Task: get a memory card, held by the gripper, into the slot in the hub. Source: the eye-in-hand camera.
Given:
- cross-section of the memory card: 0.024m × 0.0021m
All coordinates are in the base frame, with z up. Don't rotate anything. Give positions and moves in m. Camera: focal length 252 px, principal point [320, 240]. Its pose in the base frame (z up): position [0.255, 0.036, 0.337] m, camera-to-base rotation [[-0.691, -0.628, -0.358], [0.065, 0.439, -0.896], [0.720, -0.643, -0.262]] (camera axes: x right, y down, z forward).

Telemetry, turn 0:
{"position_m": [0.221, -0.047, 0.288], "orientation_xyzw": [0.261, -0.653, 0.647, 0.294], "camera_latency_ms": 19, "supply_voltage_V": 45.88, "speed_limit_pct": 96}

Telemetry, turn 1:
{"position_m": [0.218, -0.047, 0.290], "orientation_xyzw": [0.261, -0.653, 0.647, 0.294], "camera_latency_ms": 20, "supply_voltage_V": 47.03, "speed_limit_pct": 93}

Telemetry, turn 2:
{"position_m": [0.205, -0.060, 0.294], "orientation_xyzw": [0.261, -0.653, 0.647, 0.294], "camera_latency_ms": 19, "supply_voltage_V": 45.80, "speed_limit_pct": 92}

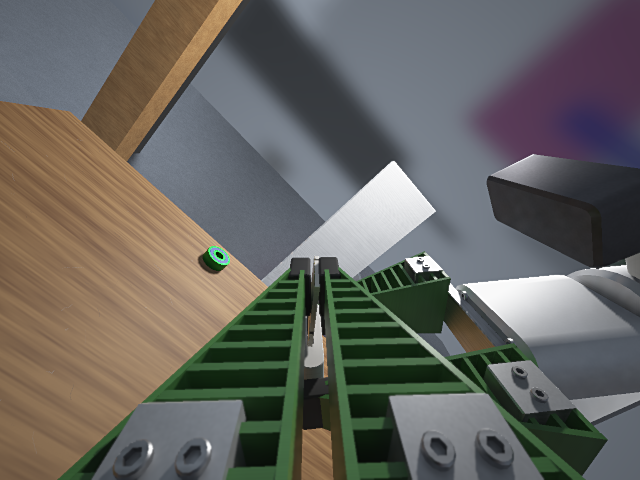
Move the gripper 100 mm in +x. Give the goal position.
[0.305, -0.060, 0.294]

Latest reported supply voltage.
45.80 V

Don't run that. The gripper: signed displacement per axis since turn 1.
[-0.013, -0.013, 0.004]
